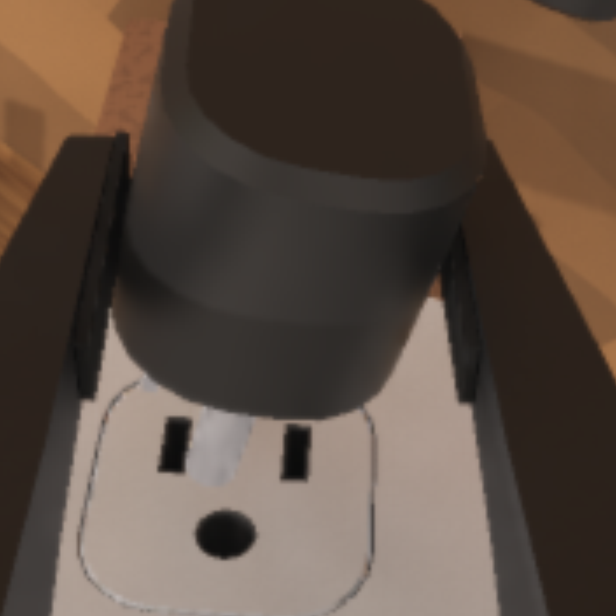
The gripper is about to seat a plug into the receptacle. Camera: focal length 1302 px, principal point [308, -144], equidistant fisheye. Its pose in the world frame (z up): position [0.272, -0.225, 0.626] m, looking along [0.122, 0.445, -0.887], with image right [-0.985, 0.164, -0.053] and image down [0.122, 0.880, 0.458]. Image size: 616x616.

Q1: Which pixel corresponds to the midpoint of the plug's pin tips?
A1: [212, 420]

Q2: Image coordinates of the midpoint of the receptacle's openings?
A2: [231, 487]

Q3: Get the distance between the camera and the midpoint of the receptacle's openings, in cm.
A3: 13.8 cm

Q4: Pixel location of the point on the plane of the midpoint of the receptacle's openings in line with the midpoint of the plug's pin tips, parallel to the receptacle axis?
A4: [216, 487]

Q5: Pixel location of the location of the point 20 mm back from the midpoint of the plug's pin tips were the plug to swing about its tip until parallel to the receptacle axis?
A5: [204, 279]

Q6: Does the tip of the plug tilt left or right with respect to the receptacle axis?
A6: Left

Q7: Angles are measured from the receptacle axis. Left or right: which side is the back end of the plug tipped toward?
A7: Right

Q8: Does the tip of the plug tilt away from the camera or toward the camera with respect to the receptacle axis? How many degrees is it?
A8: Away, 2°

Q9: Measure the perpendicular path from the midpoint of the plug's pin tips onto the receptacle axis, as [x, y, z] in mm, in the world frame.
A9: [-1.5, 0.3, -0.1]

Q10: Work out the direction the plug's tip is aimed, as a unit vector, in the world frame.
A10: [0.39, 0.92, 0.00]

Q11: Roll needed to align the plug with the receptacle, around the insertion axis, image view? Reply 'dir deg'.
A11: cw 4

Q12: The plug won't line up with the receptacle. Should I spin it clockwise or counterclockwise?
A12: Spin it 4° clockwise.

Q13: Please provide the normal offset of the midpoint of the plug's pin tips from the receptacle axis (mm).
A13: 1.5 mm
